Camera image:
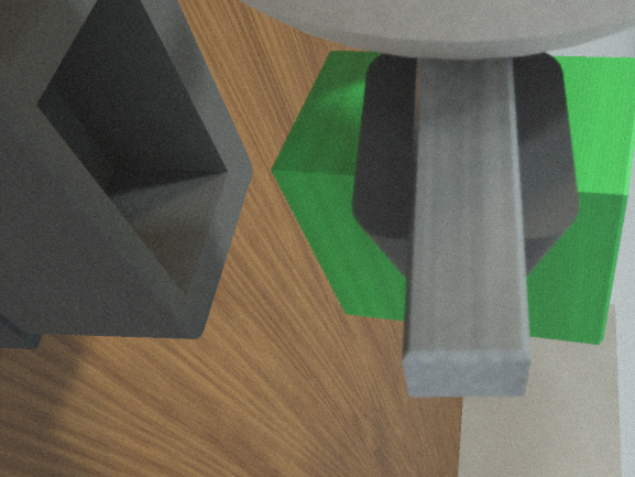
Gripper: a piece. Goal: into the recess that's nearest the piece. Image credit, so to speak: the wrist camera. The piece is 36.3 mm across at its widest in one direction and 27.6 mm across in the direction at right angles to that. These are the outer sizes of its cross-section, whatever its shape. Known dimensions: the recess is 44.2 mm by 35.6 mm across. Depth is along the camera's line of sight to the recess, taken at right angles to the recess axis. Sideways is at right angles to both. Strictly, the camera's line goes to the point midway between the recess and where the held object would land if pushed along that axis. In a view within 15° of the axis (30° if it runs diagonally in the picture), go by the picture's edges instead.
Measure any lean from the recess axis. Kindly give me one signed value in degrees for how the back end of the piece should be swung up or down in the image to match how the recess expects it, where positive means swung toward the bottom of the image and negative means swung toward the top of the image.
-3°
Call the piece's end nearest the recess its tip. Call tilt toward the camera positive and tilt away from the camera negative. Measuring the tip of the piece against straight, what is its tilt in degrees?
-10°
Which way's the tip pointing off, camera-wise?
Away from the camera.
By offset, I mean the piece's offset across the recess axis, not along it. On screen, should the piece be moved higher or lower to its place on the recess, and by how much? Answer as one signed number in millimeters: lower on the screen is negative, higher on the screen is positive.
+8 mm
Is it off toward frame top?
No
